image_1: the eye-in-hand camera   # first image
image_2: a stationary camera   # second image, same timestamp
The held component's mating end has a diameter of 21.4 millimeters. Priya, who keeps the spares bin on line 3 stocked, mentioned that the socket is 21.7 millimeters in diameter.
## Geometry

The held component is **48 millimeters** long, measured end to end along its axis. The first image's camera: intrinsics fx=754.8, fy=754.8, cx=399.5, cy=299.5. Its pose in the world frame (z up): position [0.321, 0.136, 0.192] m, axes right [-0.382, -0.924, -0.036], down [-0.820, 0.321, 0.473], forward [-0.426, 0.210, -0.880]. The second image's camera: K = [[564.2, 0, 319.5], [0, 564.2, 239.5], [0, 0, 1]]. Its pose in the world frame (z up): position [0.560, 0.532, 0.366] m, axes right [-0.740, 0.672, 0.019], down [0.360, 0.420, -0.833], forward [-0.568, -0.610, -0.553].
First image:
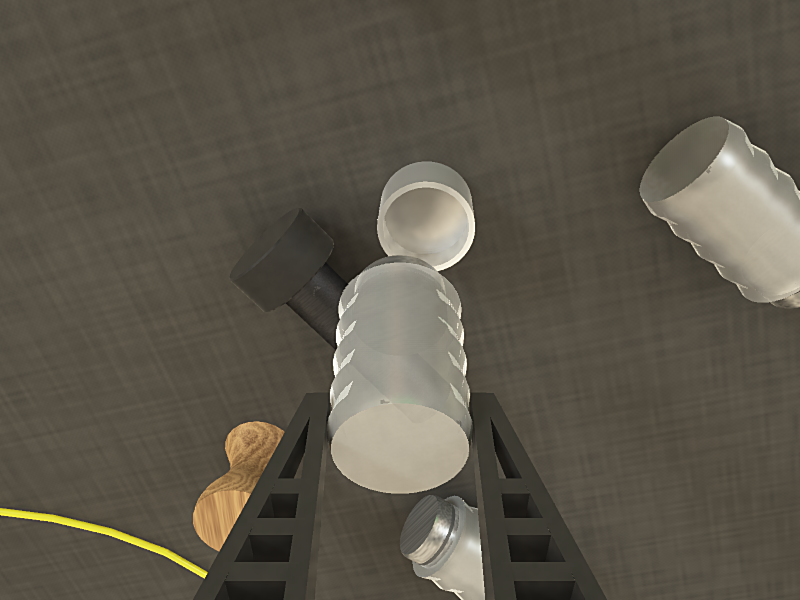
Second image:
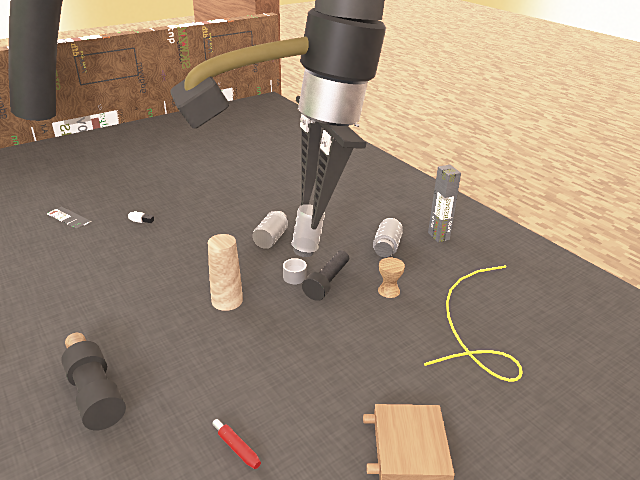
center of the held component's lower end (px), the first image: x=399, y=290
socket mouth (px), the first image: x=425, y=228
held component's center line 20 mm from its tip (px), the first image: x=399, y=347
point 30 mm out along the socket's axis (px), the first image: x=425, y=282
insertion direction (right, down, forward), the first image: [0.04, -0.47, 0.88]
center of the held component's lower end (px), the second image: x=303, y=252
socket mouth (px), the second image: x=294, y=265
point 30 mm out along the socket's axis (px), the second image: x=294, y=241
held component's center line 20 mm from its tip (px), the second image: x=306, y=235
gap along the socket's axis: 18.9 mm
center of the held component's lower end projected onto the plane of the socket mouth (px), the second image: x=303, y=266
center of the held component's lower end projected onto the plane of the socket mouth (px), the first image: x=402, y=256

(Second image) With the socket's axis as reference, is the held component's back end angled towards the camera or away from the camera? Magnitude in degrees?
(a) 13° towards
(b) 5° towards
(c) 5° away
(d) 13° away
c

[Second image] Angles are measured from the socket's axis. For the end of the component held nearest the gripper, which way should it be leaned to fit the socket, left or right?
left

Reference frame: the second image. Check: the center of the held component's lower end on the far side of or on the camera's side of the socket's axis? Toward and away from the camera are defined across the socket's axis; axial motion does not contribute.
camera's side

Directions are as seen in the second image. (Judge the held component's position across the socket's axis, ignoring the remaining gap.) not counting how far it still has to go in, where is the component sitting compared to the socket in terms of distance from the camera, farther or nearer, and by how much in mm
nearer, 3.2 mm

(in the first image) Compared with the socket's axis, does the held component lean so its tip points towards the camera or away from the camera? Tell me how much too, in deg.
11° towards

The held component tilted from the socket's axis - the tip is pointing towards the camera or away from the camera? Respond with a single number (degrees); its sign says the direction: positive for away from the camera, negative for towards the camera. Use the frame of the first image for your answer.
-11
